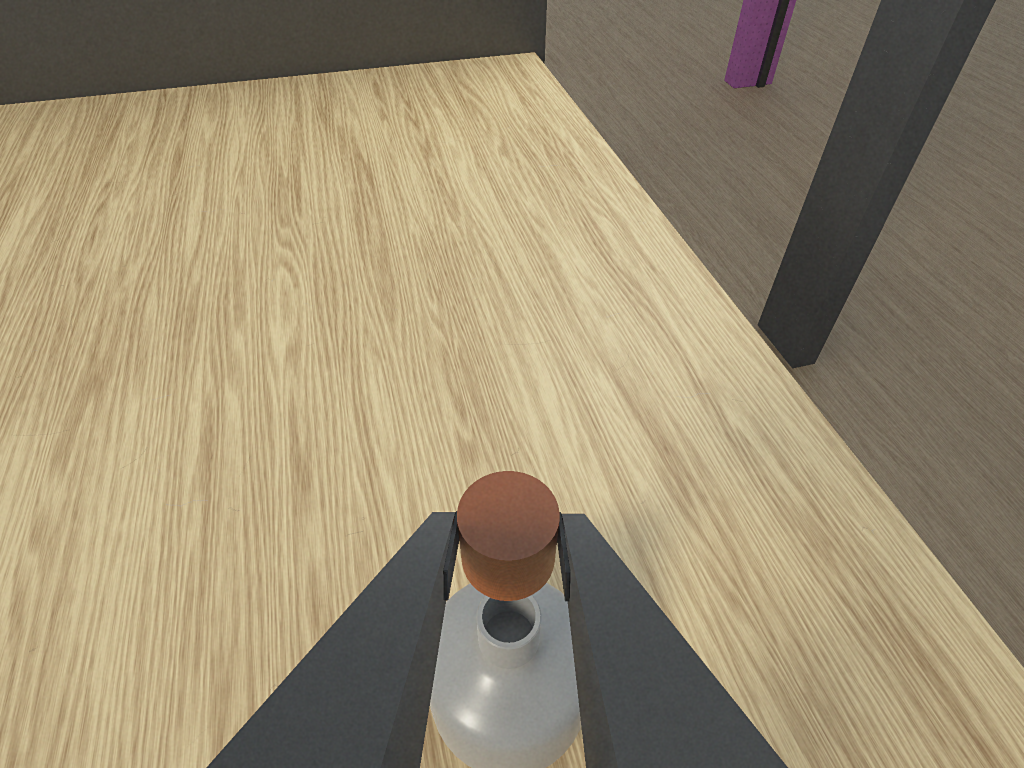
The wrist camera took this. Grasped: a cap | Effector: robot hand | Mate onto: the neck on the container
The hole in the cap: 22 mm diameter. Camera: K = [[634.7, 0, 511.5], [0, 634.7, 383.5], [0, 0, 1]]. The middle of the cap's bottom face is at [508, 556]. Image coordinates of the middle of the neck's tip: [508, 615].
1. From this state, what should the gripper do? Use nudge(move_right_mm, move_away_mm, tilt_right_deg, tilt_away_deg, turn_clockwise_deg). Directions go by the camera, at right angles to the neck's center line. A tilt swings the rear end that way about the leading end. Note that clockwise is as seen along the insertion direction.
nudge(0.2, 0.2, 0, 0, 0)
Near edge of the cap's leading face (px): [508, 601]
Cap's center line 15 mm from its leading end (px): [508, 527]
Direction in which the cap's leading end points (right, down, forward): [0.00, 0.68, 0.73]
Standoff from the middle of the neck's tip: 38.3 mm
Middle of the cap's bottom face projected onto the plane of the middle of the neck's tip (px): [508, 616]
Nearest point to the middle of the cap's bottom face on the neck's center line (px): [508, 555]
